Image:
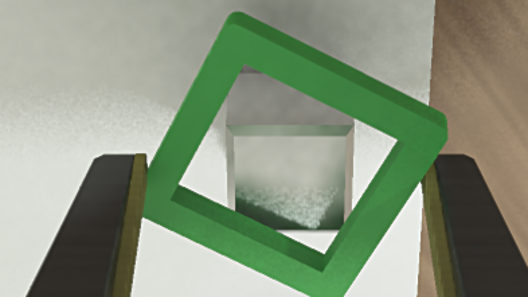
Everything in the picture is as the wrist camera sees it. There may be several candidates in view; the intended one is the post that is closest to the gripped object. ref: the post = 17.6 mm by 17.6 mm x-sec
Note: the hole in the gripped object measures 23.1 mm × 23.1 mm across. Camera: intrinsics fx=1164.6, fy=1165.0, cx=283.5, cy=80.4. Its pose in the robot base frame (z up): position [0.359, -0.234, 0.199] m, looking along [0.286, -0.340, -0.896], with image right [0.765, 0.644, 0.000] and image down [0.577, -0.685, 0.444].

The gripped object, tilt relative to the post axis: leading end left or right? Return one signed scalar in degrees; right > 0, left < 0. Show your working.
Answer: Leading end at (288, 155)
10 mm back along its center line: (280, 194)
If it were straight, that would be at (288, 195)
The difference has a component of 7.5 px left
At about 7.88 px/mm, that's 7.5 / 7.88 = 1.0 mm
Its tail end leans asin(1.0 / 10) = 6° that way, so its leading end points right
=> +6

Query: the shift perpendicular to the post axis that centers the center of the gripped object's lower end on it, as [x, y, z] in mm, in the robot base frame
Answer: [3.9, -4.2, 0.0]

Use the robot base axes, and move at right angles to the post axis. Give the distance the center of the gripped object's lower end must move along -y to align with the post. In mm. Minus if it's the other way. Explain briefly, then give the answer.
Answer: Move right ≈ 0.2 mm, along [0.76, 0.65, 0.00]
Move to the far side ≈ 5.8 mm, along [0.65, -0.76, 0.00]
y: 0.2 × 0.65 + 5.8 × -0.76 = -4.3 mm
=> +4.3

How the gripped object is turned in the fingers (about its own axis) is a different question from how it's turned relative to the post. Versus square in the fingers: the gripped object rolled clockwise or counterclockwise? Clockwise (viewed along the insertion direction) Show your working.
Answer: Across its leading end, its midline runs from (181, 103) to (392, 206)
Square in the fingers, that would run from (171, 150) to (407, 161)
So it's rolled about 27° clockwise
=> clockwise

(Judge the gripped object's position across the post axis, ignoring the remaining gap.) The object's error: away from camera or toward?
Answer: Toward the camera.

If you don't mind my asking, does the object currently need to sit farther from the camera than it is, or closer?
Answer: farther

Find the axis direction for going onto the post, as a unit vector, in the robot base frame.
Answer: [0.00, 0.00, -1.00]

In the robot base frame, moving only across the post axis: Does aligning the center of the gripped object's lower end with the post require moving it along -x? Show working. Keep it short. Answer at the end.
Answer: Move right ≈ 0.2 mm, along [0.76, 0.65, 0.00]
Move to the far side ≈ 5.8 mm, along [0.65, -0.76, 0.00]
x: 0.2 × 0.76 + 5.8 × 0.65 = 3.9 mm
=> no

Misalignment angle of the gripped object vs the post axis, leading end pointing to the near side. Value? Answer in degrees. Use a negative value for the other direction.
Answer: -1

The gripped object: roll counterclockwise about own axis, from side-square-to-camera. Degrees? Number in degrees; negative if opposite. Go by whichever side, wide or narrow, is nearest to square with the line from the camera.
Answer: -18

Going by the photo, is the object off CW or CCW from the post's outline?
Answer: It's off 27° CW.

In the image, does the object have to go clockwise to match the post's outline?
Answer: No.
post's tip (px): (289, 184)
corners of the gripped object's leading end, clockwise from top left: (233, 6), (451, 116), (337, 289), (134, 192)
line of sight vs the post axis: 31 degrees
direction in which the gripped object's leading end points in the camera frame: [0.10, -0.43, 0.90]
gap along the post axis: 2.0 mm
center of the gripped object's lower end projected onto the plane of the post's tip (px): (288, 148)
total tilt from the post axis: 5 degrees
